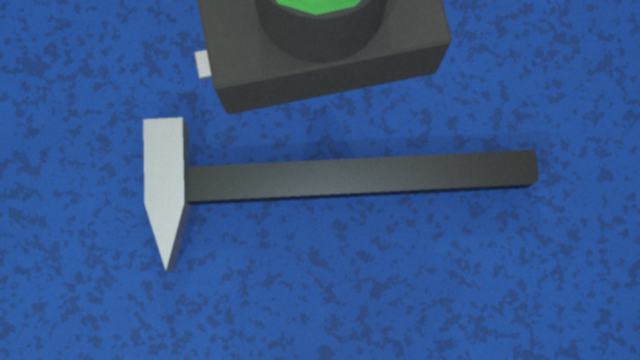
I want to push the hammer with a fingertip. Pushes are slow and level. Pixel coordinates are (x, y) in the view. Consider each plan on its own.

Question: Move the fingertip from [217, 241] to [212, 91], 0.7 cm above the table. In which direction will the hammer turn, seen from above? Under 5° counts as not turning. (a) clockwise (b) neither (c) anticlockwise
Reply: c

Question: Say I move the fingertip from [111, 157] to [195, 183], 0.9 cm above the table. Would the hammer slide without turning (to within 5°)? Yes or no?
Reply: Yes

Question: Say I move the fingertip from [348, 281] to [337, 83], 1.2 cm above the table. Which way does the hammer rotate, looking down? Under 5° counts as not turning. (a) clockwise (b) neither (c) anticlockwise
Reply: c

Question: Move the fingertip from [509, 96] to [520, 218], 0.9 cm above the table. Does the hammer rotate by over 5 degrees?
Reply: Yes

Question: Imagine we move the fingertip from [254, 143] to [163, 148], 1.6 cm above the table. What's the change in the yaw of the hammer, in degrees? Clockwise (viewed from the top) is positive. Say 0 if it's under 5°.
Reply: -20

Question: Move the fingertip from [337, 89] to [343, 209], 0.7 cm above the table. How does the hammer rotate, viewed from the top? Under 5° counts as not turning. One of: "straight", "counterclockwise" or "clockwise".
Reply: clockwise

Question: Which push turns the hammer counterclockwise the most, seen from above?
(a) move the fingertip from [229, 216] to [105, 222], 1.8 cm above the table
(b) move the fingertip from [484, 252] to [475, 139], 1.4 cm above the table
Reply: (b)

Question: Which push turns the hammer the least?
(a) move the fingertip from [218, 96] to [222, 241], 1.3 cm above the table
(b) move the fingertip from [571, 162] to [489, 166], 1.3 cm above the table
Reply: (b)

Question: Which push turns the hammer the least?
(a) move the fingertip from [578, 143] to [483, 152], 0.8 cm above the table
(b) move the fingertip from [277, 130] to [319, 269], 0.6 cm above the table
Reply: (a)
